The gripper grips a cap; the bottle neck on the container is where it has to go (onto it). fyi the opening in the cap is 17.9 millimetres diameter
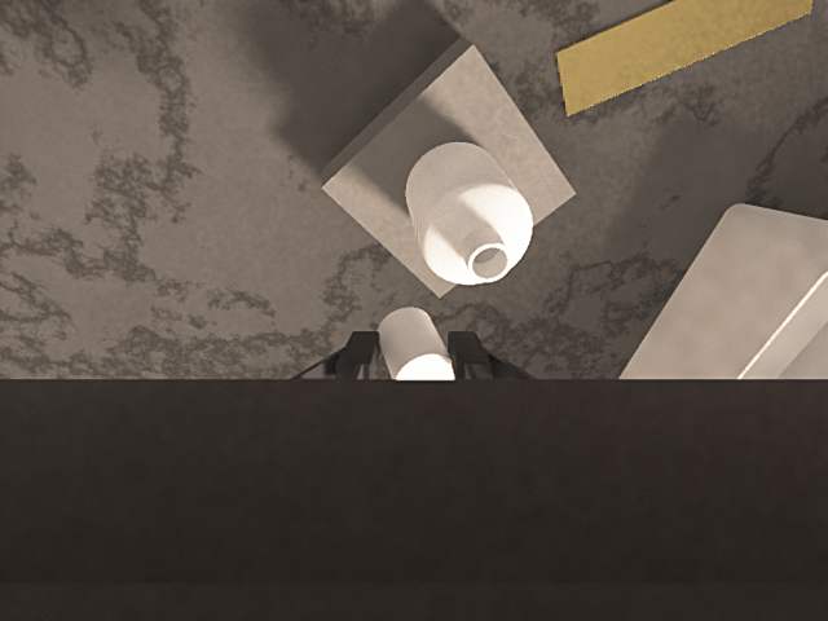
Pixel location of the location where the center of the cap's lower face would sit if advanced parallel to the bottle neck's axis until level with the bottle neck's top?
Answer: [401, 314]

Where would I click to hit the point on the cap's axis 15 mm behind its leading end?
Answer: [416, 356]

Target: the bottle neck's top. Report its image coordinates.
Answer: [489, 263]

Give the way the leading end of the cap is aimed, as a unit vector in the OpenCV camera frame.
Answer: [-0.29, -0.58, 0.76]

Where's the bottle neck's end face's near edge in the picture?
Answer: [485, 244]

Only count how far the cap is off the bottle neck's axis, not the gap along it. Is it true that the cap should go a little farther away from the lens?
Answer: No

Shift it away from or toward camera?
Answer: Toward

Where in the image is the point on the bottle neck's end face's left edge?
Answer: [468, 270]

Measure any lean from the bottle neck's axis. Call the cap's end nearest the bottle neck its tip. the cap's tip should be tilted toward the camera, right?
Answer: no

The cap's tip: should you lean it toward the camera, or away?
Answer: away

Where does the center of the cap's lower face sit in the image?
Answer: [404, 329]

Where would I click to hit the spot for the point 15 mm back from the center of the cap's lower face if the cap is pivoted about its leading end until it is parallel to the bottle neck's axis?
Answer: [409, 357]

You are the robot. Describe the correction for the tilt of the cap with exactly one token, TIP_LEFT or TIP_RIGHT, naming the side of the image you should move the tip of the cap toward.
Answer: TIP_RIGHT

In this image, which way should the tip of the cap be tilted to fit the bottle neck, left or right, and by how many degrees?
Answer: Right, 8 degrees

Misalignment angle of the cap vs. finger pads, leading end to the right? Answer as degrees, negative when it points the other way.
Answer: -17

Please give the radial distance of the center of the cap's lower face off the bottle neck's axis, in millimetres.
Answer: 38.1
